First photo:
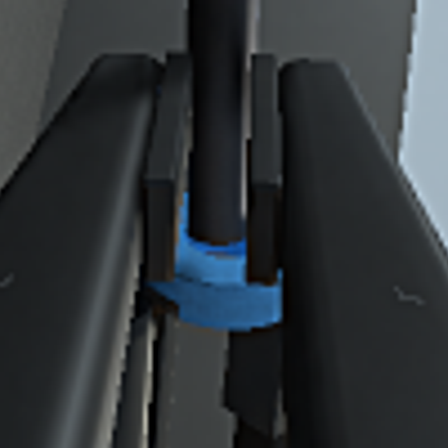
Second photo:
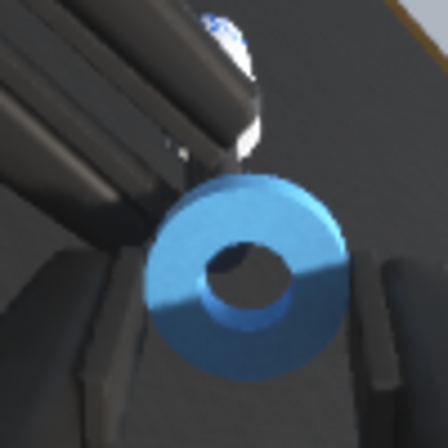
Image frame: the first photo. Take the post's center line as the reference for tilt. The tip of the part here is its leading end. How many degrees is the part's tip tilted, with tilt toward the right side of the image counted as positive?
4°

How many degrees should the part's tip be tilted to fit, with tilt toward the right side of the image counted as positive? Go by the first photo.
-4°

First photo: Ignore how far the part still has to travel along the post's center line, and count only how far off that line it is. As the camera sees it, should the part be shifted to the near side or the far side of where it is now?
the near side

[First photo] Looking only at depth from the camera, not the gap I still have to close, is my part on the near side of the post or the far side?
It's on the far side.

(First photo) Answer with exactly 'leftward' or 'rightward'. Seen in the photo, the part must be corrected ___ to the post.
leftward
